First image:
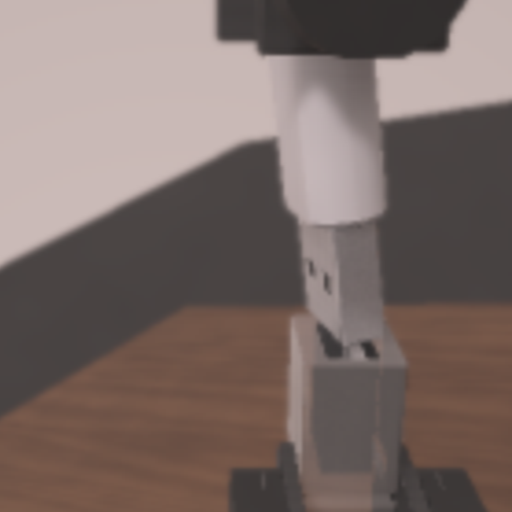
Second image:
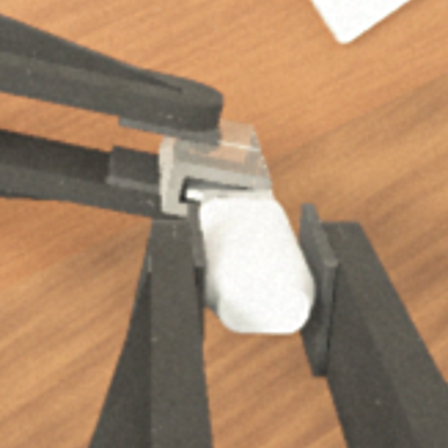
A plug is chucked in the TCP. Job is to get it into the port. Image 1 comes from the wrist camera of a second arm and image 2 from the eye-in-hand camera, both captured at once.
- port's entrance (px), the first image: [346, 339]
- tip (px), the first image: [345, 323]
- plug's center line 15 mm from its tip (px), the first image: [331, 179]
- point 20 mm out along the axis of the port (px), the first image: [357, 135]
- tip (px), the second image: [236, 202]
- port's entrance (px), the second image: [216, 196]
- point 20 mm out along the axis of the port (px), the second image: [226, 248]
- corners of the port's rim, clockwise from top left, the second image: [184, 175], [255, 189], [248, 216], [177, 202]
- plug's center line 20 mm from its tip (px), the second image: [244, 237]
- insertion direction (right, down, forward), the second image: [0.02, -0.44, 0.90]
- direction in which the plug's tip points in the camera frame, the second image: [0.05, -0.29, 0.95]
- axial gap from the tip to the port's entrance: 0.7 mm
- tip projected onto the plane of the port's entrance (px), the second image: [236, 201]
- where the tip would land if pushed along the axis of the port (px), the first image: [345, 329]

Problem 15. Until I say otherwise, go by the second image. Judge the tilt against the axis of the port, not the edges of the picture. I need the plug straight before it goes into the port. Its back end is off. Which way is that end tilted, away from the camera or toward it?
Toward the camera.

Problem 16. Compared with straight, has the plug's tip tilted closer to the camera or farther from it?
Farther from the camera.

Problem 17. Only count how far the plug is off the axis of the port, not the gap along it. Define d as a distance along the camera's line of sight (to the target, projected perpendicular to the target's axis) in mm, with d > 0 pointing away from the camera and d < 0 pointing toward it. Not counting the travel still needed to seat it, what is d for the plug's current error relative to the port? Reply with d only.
1.7

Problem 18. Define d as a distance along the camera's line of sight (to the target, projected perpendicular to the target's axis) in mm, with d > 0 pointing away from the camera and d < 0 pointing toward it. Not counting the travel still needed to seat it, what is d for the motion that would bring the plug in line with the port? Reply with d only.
-1.7

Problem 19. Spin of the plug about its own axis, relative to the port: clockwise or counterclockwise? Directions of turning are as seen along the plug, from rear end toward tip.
counterclockwise

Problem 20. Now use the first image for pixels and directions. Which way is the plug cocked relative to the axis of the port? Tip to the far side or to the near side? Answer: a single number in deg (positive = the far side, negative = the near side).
5

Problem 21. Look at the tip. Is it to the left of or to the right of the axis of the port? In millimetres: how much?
0.2 mm left
